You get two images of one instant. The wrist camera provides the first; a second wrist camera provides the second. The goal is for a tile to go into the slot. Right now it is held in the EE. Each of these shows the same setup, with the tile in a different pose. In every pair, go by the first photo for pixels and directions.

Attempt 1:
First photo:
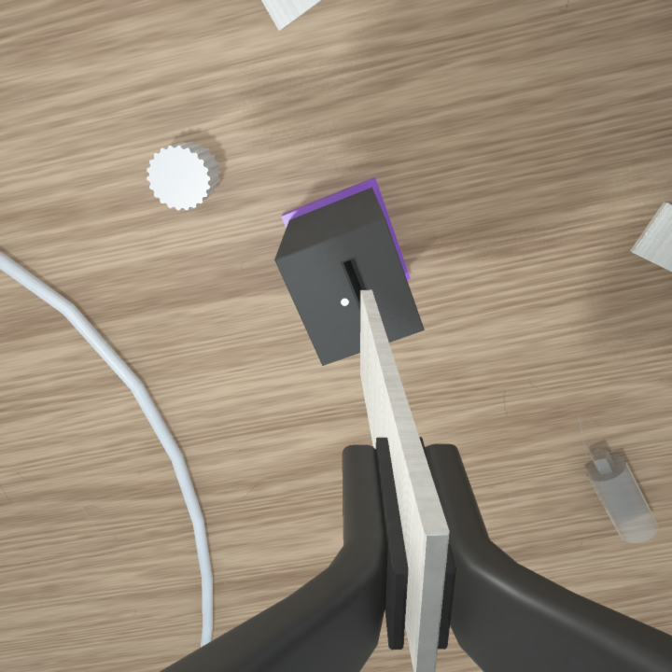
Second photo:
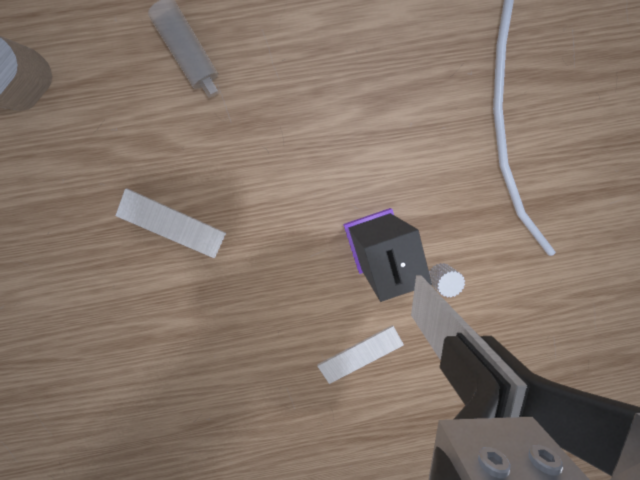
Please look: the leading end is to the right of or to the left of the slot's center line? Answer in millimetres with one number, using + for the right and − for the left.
0

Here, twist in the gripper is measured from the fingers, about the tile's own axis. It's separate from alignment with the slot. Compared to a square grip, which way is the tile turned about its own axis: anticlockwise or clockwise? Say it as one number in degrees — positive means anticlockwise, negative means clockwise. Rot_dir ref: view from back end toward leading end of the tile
0

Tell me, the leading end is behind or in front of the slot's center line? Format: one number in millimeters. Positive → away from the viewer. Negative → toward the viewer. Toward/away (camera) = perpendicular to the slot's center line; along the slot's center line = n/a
-2

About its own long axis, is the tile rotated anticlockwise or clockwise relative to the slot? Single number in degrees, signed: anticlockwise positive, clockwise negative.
-21

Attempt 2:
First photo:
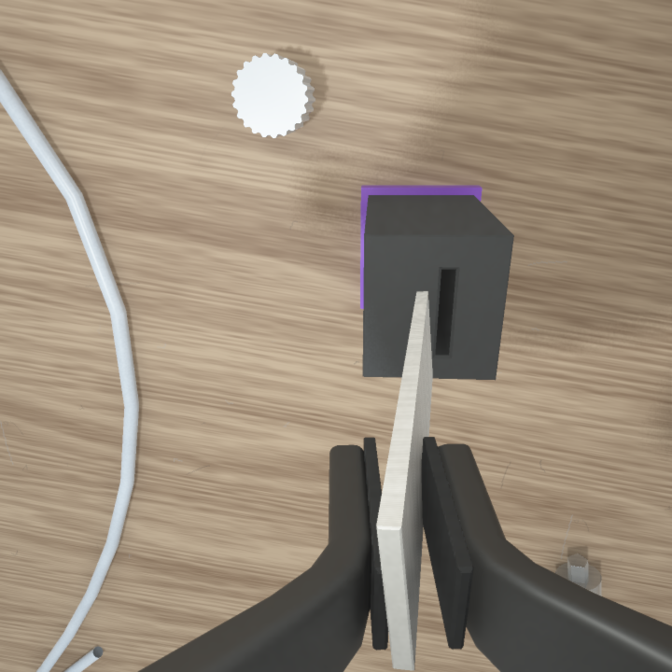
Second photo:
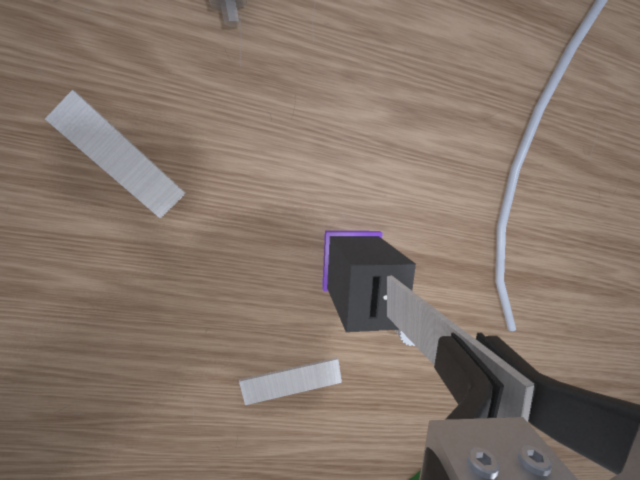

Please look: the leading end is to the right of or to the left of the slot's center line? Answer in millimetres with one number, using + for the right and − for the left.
-5

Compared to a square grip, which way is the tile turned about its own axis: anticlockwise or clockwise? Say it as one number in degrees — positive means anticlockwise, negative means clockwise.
6

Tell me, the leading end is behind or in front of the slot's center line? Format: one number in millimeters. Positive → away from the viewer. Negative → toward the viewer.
1

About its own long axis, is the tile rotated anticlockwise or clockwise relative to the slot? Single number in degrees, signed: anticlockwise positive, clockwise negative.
6

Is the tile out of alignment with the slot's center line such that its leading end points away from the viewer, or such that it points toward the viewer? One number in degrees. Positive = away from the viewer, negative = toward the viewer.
2

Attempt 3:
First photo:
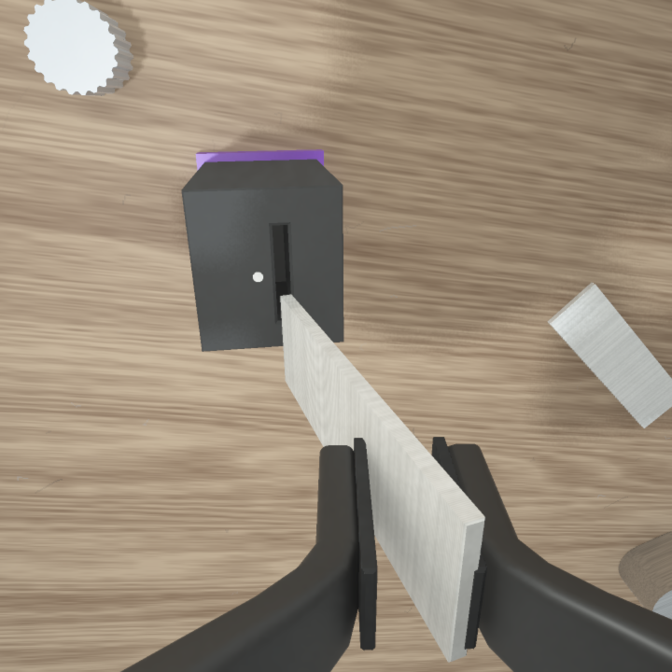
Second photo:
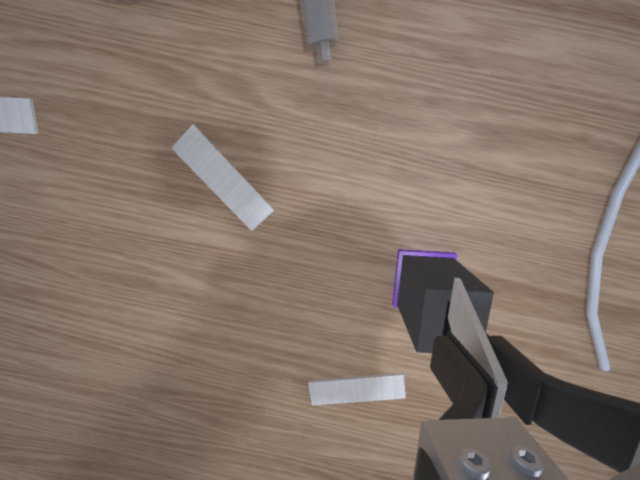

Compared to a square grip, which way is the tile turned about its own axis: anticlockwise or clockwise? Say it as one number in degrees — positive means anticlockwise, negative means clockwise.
0

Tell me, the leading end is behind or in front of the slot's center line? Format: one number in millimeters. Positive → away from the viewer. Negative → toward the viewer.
13

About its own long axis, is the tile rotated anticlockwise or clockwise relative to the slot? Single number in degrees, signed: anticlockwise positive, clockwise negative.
0
